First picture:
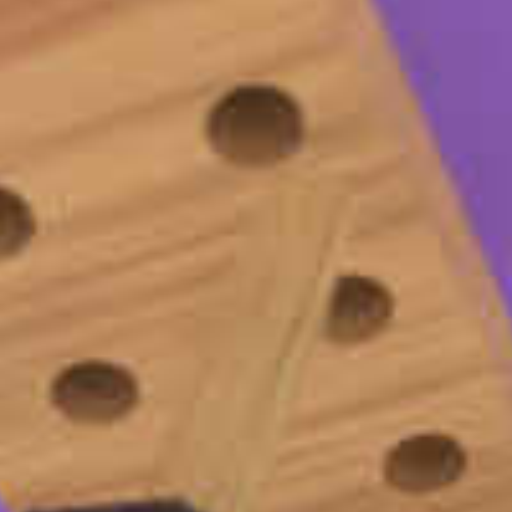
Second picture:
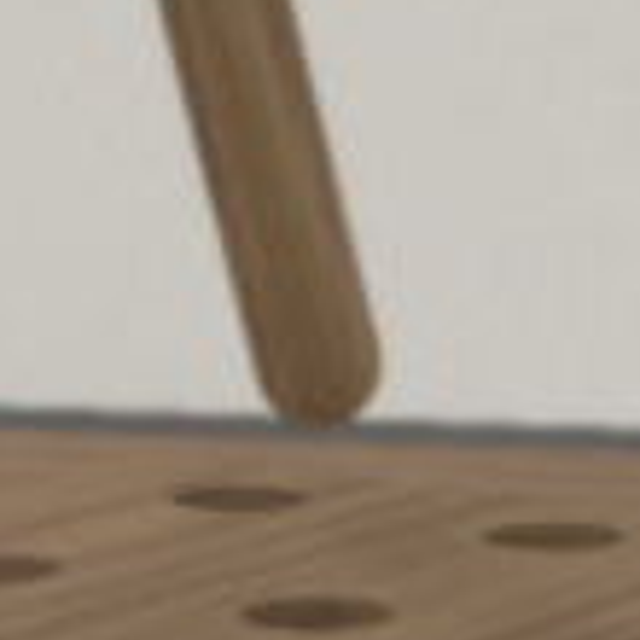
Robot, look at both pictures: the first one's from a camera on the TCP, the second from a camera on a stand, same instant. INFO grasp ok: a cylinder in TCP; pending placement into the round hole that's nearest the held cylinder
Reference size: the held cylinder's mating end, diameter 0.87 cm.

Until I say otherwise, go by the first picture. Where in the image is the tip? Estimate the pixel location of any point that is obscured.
(316, 188)
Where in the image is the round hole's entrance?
(255, 126)
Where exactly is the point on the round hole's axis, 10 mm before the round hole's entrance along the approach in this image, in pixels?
(261, 192)
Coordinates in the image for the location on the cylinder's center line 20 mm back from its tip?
(265, 328)
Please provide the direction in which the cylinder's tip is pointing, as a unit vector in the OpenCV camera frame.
[0.28, -0.47, 0.84]
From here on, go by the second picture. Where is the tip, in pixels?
(333, 422)
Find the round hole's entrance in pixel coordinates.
(239, 498)
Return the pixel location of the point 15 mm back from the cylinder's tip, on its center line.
(280, 216)
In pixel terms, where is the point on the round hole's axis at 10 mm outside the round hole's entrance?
(239, 352)
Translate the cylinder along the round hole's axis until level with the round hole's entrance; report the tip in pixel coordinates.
(333, 497)
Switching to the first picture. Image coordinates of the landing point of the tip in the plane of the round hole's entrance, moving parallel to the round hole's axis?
(312, 155)
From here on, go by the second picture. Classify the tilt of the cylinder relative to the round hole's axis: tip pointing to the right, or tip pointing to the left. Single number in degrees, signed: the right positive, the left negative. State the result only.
13.9
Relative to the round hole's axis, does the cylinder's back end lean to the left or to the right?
left
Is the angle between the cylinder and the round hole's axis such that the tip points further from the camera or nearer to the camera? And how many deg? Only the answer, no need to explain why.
9.3 degrees further
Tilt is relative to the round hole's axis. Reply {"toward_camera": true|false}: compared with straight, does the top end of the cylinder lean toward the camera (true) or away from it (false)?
{"toward_camera": true}
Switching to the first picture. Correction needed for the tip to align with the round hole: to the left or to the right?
left
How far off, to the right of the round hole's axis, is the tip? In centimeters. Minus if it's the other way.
0.49
